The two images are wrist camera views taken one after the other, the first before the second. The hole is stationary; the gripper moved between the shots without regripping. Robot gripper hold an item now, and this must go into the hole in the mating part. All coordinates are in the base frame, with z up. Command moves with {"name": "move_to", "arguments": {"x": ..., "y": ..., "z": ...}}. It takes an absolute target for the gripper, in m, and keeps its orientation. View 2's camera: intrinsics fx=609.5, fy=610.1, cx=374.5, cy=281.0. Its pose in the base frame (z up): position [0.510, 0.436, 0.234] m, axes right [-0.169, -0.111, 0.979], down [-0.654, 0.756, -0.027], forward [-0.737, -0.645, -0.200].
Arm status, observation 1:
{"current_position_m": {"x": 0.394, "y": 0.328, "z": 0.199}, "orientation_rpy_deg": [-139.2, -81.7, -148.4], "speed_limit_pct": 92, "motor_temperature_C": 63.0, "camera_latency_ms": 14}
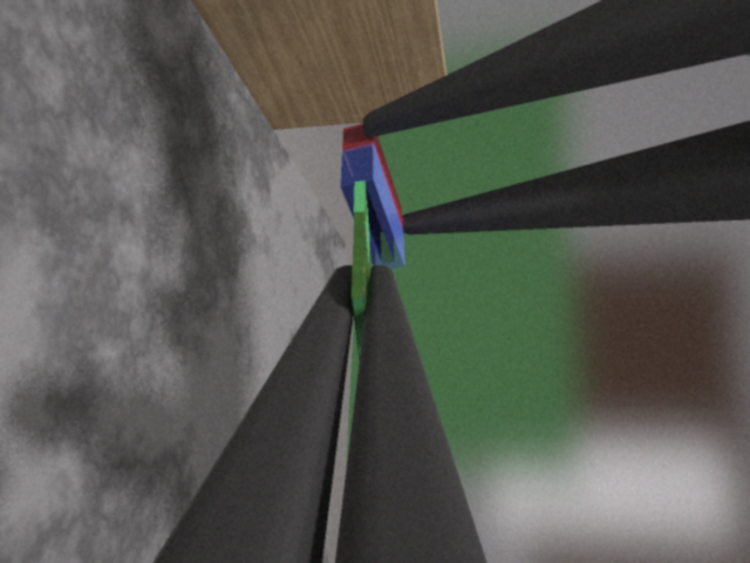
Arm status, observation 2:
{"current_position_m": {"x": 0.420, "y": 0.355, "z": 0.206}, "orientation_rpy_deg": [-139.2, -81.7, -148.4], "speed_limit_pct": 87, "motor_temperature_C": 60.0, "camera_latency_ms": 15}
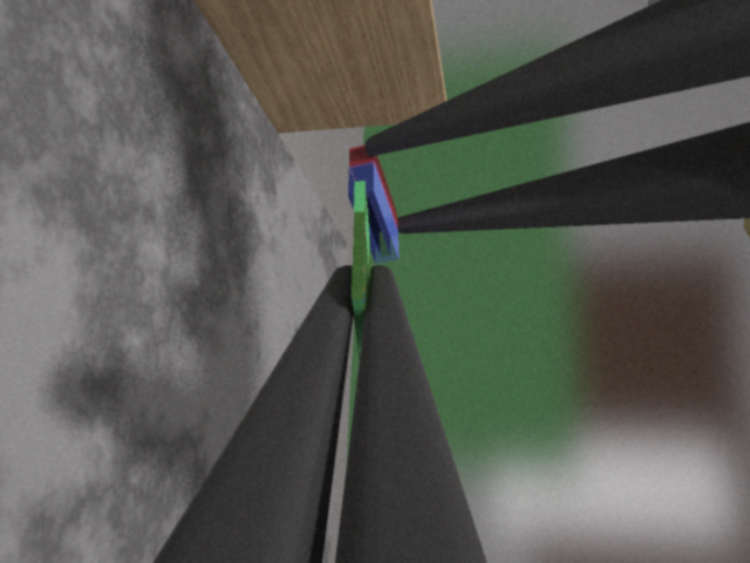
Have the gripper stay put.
{"name": "move_to", "arguments": {"x": 0.420, "y": 0.355, "z": 0.206}}
